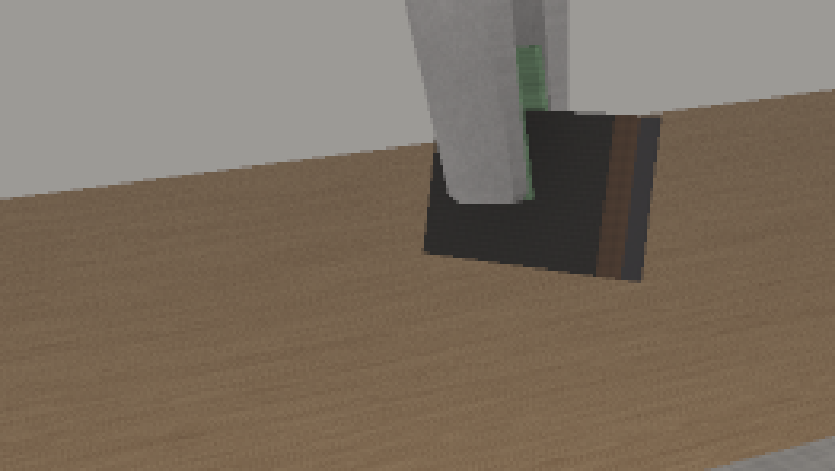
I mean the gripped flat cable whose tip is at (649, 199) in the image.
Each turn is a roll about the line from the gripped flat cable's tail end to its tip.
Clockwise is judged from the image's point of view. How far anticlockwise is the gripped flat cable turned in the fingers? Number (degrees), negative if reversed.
-16
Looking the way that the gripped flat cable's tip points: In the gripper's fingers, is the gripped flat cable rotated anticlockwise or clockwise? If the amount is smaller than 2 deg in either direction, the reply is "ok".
anticlockwise
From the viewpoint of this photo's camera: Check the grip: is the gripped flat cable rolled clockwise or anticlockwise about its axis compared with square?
clockwise
